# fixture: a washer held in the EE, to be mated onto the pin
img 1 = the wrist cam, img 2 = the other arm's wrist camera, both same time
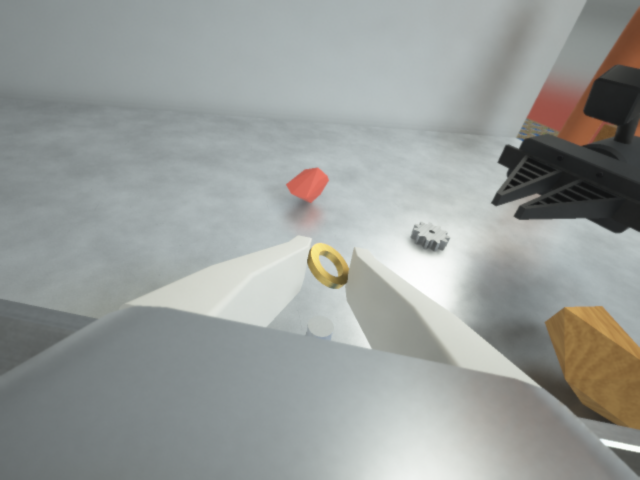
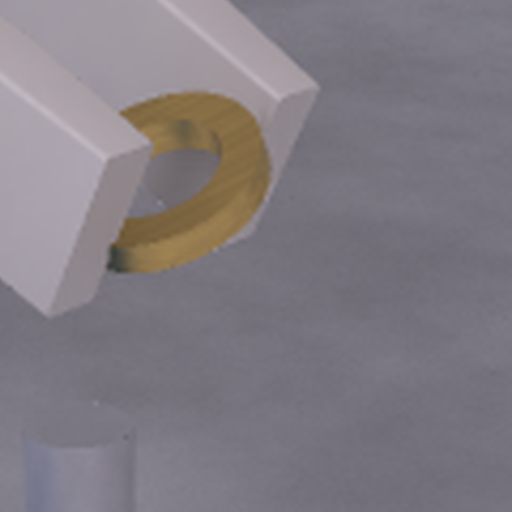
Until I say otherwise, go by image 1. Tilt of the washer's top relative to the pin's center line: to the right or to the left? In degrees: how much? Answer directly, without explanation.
29° right
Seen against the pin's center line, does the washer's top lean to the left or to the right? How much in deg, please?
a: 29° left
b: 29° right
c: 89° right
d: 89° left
b
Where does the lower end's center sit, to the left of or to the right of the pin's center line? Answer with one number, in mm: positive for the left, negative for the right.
4.5
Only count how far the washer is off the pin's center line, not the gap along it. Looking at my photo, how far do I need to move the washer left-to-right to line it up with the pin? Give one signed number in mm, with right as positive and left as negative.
+4.5 mm
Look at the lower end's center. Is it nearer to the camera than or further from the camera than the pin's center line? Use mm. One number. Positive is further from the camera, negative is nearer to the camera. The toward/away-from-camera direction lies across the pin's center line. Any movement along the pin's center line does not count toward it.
11.5
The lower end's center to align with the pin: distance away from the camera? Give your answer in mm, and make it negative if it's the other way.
-11.5
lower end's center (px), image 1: (325, 268)
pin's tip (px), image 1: (320, 325)
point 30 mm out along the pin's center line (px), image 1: (330, 287)
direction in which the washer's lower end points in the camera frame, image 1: [-0.61, 0.60, 0.53]
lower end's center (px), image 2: (168, 195)
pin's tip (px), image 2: (78, 424)
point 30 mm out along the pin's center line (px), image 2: (74, 198)
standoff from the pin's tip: 32.0 mm
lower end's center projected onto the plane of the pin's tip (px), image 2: (166, 439)
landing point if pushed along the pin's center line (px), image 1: (316, 308)
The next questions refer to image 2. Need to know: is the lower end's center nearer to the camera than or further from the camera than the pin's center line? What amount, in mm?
4.8 mm nearer
